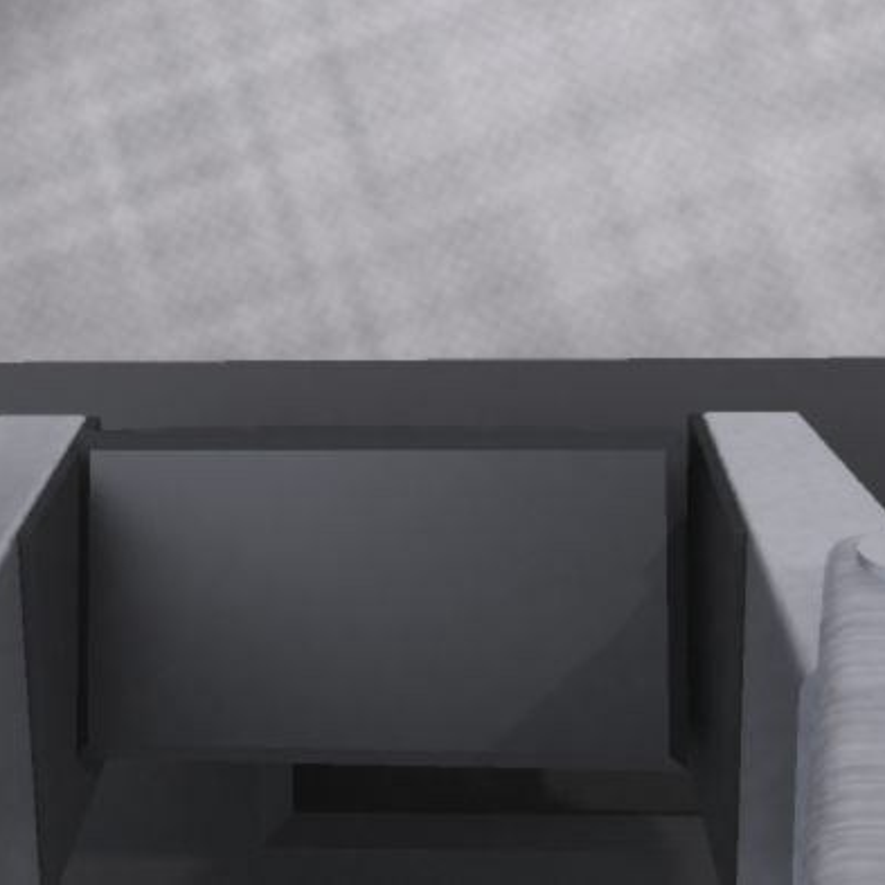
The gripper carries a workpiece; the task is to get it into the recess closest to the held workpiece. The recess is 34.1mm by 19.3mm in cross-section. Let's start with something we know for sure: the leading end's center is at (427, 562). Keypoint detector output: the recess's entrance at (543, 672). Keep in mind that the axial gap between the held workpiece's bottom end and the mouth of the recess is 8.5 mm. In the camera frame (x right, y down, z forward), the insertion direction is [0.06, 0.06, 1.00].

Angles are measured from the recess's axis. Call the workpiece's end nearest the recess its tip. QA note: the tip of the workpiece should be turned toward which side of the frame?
Left
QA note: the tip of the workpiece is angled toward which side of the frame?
Right
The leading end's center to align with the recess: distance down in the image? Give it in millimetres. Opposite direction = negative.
8.1
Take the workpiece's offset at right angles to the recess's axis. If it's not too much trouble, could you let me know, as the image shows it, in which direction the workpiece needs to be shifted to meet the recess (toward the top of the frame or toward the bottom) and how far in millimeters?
Toward the bottom of the frame, 8.1 mm
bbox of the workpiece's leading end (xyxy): [193, 440, 669, 688]
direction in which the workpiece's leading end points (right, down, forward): [0.13, 0.07, 0.99]
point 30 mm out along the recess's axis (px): (542, 765)
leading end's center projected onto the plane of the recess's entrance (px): (435, 549)
